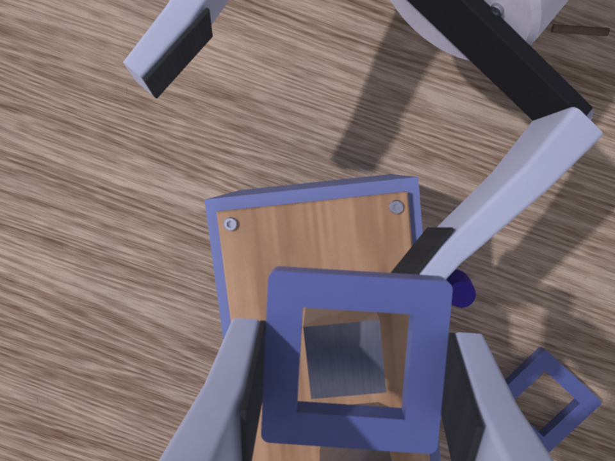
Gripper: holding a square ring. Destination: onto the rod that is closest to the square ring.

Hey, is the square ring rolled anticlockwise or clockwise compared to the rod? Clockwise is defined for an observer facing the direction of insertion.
clockwise

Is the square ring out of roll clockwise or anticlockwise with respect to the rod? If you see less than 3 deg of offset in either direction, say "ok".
clockwise

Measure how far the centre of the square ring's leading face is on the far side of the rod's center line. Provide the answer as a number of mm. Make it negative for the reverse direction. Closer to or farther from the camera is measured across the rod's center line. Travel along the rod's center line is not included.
-9

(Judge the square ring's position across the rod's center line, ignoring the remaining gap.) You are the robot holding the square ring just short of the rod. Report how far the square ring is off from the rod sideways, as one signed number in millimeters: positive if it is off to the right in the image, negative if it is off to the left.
+3 mm

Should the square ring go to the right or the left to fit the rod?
It should go to the left.

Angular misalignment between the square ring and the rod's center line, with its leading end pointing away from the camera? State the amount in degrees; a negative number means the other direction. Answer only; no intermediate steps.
0
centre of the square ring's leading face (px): (352, 354)
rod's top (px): (344, 360)
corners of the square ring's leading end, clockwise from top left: (271, 265), (447, 276), (431, 441), (263, 429)
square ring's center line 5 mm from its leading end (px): (353, 361)

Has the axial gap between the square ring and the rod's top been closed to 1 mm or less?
no
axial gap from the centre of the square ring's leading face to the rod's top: 20 mm
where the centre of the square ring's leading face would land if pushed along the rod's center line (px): (349, 331)
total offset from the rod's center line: 10 mm
